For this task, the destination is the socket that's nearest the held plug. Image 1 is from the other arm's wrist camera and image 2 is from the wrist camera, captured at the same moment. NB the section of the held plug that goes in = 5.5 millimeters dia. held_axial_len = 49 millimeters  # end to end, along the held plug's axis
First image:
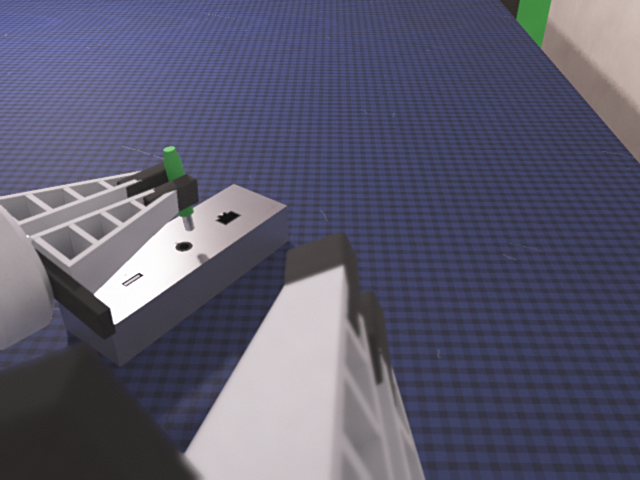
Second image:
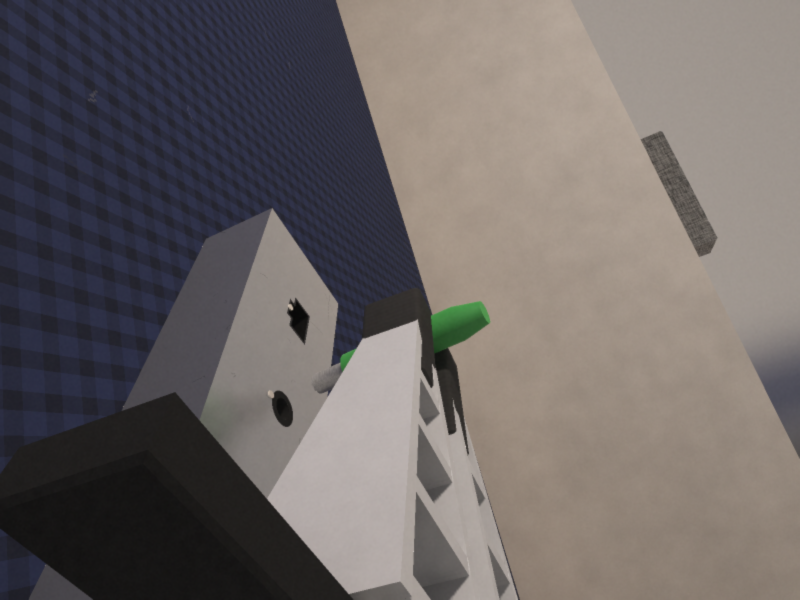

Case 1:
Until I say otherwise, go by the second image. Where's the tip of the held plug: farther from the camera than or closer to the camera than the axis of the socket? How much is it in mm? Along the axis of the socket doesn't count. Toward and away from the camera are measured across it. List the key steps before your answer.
The second image: tip at (315, 384), socket at (282, 408)
The first image: tip at (190, 229), socket at (183, 246)
Let g be the gap along the axis, d the offset away from the second image's camera, and s the offset downward in the second image
s ≈ -2.9 mm
In the second image it looks 9.9 mm out along the axis: 0.88 g + 0.48 d + 0.01 s = 9.9
In the first image it looks 4.8 mm across the axis (right is positive): 1.0 d - 0.04 s = 4.8
Solving: g = 8.7 mm, d = 4.7 mm
=> 4.7 mm farther
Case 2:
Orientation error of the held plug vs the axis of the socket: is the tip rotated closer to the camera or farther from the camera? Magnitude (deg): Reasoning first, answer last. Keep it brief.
If it were straight, the held plug would be seen about 65° from end-on
It's seen about 60° from end-on
Its back end leans 65 - 60 = 5° closer to the camera, so its tip points farther from the camera
=> 5° farther
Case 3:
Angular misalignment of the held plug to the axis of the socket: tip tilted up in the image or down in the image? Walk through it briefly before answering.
Tip at (315, 384)
30 mm back along its center line: (414, 342)
If it were straight, that would be at (419, 347)
The difference has a component of 5.9 px up in the image
At about 4.05 px/mm, that's 5.9 / 4.05 = 1.5 mm
Its back end leans asin(1.5 / 30) = 3° that way, so its tip points down in the image
=> Down
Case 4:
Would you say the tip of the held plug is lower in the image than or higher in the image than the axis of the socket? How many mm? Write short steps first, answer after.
Tip at (315, 384), socket at (282, 408)
Gap along the axis ≈ 8.7 mm
Pushed straight in, it lands at (287, 395)
Its miss has a component of 11.1 px up in the image
Scale that way ≈ 3.83 px/mm
Offset = 11.1 / 3.83 = 2.9 mm
=> 2.9 mm higher
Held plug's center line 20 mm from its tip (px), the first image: (182, 198)
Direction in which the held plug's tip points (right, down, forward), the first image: [0.10, 0.82, 0.56]
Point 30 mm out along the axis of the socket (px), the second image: (386, 371)
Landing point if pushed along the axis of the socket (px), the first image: (192, 242)
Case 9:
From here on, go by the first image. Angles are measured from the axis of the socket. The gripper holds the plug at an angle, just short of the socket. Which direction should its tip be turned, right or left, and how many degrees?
Left, 5 degrees
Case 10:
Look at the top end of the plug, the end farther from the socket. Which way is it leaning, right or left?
Left
